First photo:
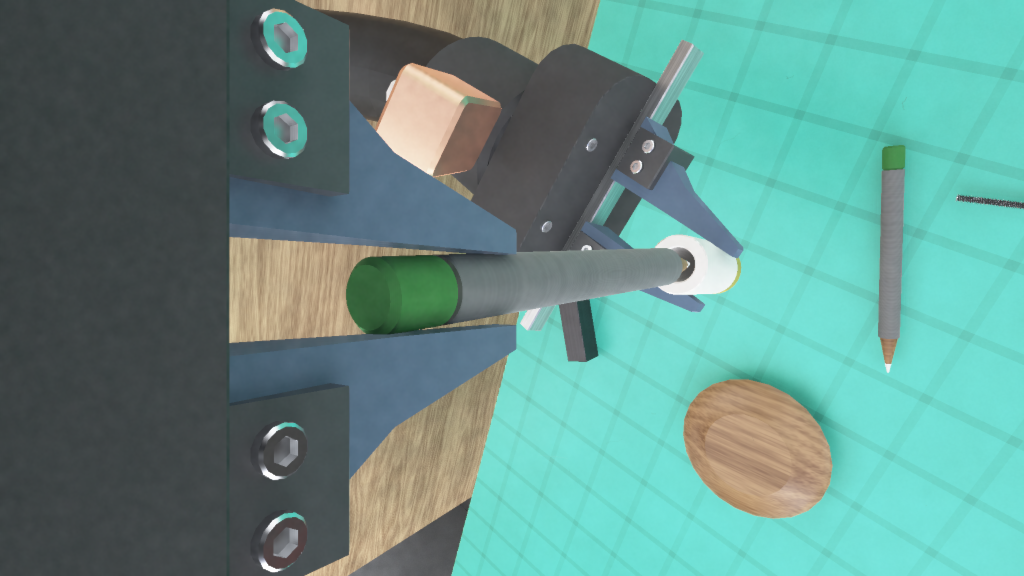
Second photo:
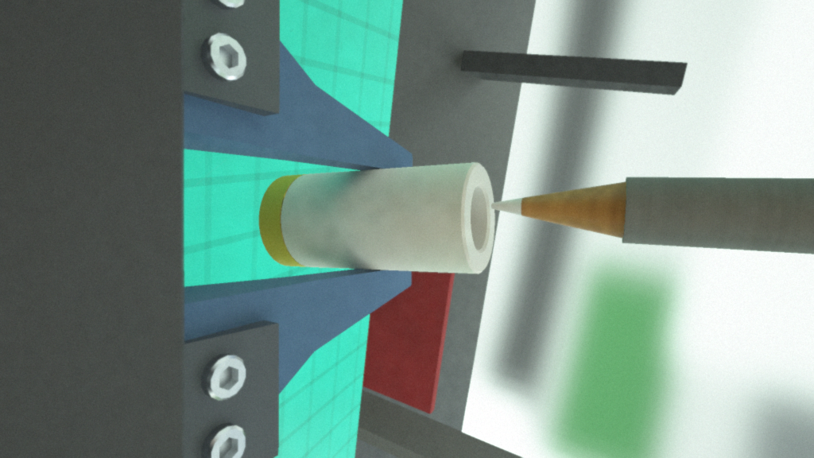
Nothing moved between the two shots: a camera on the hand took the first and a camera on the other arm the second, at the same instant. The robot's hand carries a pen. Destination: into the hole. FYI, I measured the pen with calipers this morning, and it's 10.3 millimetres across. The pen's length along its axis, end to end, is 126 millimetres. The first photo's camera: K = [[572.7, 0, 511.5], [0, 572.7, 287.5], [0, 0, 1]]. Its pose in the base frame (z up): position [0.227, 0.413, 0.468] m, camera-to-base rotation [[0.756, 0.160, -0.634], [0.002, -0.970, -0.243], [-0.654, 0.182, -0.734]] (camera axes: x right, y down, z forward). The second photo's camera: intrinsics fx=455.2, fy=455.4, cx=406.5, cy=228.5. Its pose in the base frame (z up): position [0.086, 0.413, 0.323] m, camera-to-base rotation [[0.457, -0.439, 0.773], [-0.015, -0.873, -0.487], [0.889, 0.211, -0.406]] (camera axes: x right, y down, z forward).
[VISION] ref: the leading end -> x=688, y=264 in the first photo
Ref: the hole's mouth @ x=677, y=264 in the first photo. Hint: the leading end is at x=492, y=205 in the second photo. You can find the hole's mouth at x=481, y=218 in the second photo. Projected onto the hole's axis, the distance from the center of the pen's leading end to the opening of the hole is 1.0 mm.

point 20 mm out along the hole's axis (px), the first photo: x=653, y=262
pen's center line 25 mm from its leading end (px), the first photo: x=658, y=267
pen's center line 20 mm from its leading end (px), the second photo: x=618, y=209
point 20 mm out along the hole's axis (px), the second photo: x=610, y=216
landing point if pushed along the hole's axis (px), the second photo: x=486, y=205
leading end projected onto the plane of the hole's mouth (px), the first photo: x=689, y=264
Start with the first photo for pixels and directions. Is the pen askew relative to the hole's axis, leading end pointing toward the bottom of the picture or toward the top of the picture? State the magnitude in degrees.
4° up
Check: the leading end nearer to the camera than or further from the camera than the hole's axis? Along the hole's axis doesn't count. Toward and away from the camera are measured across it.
nearer
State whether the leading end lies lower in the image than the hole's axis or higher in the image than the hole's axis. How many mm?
0.5 mm higher
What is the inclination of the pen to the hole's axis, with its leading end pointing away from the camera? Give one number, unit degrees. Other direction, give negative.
1
